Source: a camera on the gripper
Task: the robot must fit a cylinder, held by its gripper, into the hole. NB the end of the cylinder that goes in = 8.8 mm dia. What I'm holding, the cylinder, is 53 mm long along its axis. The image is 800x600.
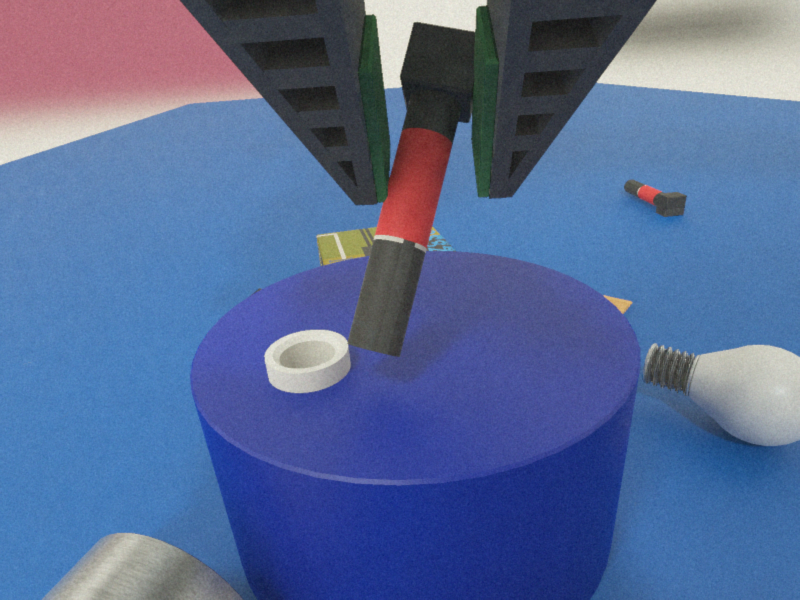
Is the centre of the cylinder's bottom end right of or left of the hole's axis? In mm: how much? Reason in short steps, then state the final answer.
Bottom at [373, 350], hole at [306, 350]
Gap along the axis ≈ 3.5 mm
Pushed straight in, it lands at [375, 368]
Its miss has a component of 65.4 px right
Scale that way ≈ 5.87 px/mm
Offset = 65.4 / 5.87 = 11.1 mm
Answer: right, 11.1 mm
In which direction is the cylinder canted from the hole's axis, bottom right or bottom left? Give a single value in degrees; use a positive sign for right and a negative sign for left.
-22
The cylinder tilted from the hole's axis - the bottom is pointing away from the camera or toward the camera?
toward
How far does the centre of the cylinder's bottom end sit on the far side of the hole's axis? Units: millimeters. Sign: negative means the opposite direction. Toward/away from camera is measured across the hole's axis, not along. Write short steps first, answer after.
Bottom at [373, 350], hole at [306, 350]
Gap along the axis ≈ 3.5 mm
Pushed straight in, it lands at [375, 368]
Its miss has a component of 28.3 px toward the camera
Scale that way ≈ 3.04 px/mm
Offset = 28.3 / 3.04 = 9.3 mm
Answer: -9.3
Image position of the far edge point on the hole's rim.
[306, 336]
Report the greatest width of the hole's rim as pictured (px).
57 px
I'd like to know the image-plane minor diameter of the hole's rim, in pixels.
28 px
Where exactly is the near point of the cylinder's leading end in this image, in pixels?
[380, 353]
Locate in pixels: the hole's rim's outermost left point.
[278, 354]
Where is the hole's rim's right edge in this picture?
[334, 345]
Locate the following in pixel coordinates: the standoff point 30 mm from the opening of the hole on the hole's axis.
[278, 182]
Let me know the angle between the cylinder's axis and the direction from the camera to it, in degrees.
88°
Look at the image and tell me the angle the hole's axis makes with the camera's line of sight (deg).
60°
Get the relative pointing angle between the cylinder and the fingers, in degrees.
60°
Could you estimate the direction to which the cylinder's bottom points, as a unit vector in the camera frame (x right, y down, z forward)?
[-0.24, 0.97, -0.07]
